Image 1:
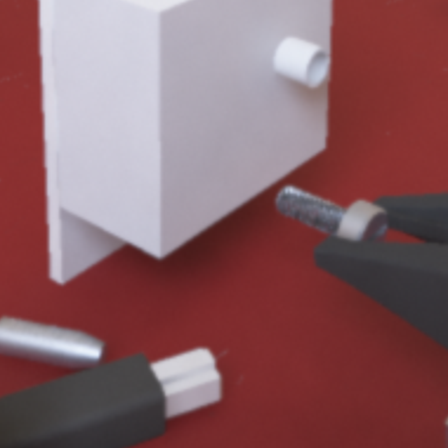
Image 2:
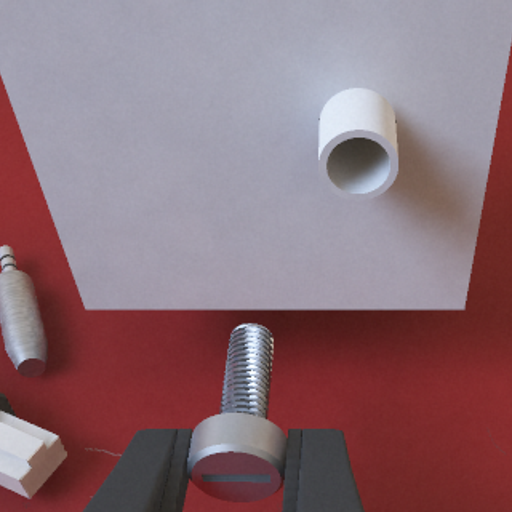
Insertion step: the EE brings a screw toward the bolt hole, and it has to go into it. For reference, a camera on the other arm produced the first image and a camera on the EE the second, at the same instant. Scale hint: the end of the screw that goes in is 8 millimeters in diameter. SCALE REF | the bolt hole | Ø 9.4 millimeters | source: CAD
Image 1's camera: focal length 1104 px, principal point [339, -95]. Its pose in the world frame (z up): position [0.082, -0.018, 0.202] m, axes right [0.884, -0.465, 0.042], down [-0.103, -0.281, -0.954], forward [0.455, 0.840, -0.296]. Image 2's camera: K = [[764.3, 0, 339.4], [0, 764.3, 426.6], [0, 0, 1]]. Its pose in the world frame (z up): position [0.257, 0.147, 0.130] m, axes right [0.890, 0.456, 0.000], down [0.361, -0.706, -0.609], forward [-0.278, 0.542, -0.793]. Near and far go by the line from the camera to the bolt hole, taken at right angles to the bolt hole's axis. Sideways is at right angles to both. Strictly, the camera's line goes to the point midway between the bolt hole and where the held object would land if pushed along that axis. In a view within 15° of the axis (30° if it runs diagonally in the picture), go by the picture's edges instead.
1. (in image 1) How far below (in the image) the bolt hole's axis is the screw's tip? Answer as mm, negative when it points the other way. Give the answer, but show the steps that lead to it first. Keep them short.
Tip at [284, 198], bolt hole at [317, 67]
Gap along the axis ≈ 3.3 mm
Pushed straight in, it lands at [275, 194]
Its miss has a component of 133.8 px toward the bottom of the picture
Scale that way ≈ 3.61 px/mm
Offset = 133.8 / 3.61 = 37.1 mm
Answer: 37.1

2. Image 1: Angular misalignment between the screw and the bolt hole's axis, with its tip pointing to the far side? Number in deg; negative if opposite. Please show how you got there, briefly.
If it were straight, the screw would be seen about 59° from end-on
It's seen about 58° from end-on
Its tail end leans 59 - 58 = 1° to the near side, so its tip points to the far side
Answer: 1
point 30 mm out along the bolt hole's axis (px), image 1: [407, 99]
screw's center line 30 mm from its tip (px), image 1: [373, 236]
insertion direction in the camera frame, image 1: [-0.82, -0.20, 0.54]
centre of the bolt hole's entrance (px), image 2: [358, 166]
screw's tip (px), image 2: [252, 338]
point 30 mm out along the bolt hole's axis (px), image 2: [362, 310]
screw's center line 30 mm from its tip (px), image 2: [236, 477]
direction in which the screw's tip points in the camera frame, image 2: [0.01, -0.78, 0.62]
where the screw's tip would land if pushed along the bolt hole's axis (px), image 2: [253, 325]

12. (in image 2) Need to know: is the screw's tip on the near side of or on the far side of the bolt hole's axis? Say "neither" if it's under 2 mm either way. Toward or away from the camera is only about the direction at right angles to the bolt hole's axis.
far side

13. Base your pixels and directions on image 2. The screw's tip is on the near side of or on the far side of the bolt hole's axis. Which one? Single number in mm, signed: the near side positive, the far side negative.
-33.7
